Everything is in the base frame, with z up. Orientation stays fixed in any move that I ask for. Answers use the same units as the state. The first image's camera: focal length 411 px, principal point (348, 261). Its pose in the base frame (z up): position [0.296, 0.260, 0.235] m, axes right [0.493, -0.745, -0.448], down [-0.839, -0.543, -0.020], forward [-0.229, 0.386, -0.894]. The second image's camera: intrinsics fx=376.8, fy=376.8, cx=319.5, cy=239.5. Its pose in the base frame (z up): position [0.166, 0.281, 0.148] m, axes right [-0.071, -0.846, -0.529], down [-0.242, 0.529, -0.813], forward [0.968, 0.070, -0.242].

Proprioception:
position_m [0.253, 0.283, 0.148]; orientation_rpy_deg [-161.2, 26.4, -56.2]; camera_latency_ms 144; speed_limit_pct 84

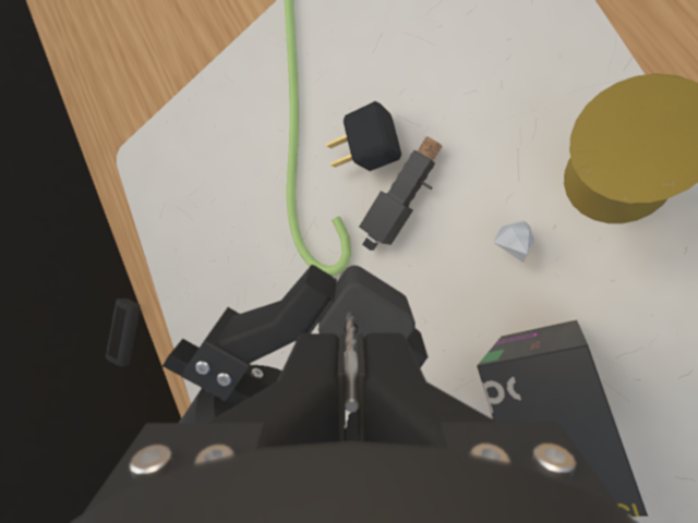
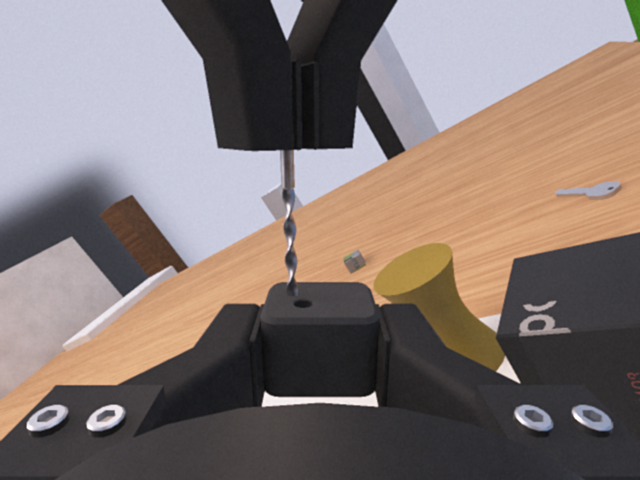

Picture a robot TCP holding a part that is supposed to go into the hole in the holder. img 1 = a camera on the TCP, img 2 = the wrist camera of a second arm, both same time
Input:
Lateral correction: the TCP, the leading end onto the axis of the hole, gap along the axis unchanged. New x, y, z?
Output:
[0.249, 0.281, 0.147]

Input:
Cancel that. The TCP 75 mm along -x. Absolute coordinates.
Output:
[0.178, 0.283, 0.148]
